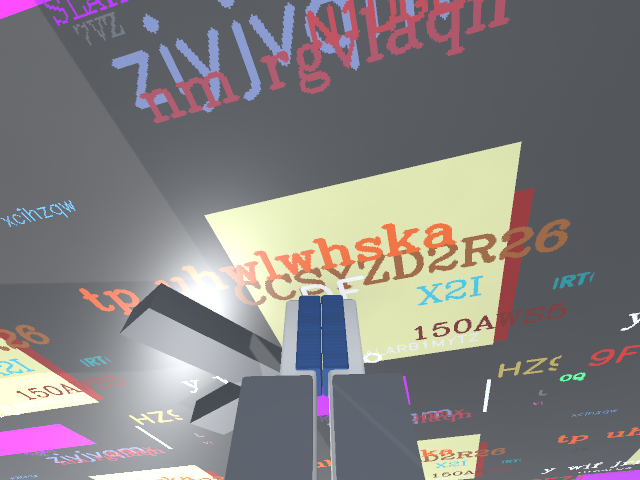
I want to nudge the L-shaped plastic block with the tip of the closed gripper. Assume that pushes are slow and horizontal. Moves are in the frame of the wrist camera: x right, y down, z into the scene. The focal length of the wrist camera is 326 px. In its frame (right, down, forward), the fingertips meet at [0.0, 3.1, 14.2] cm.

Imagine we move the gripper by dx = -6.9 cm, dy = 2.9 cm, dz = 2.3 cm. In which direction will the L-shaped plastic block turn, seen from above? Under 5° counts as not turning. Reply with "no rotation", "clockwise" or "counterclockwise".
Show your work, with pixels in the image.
The push goes from [321, 310] to [182, 358].
In the image, it goes mostly left.
The center of mass is at [234, 374].
The push's line passes above the center of mass.
Pushing left, above the center of mass, turns it counterclockwise.
Answer: counterclockwise
